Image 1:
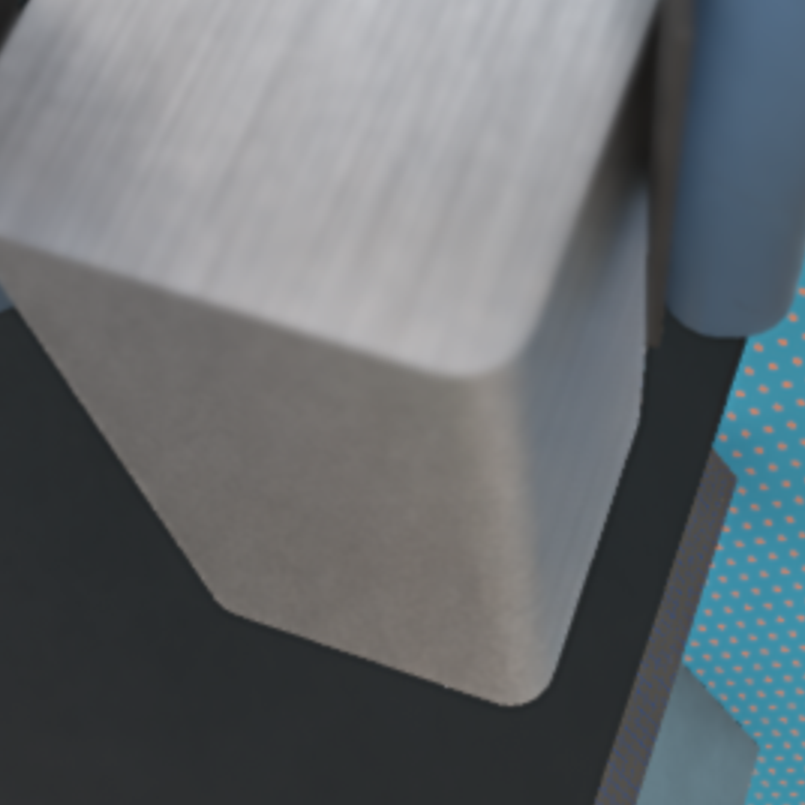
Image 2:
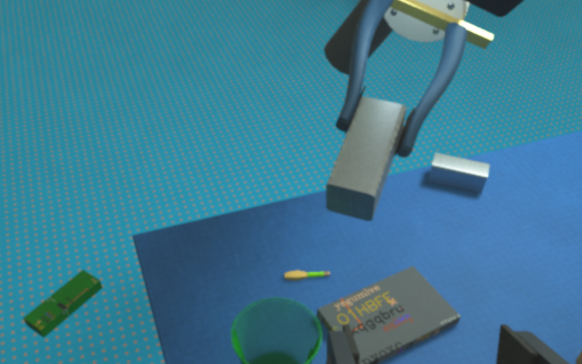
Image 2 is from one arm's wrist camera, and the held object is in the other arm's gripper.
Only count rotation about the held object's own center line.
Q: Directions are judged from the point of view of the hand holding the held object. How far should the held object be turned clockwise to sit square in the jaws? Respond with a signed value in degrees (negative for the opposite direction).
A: -17
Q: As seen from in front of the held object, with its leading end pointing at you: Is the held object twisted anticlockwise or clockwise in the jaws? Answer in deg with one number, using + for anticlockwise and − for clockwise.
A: 17
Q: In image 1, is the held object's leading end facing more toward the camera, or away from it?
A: away
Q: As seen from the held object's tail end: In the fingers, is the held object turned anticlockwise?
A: no
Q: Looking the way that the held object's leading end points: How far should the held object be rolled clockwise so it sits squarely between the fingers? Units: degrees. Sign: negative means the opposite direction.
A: -17
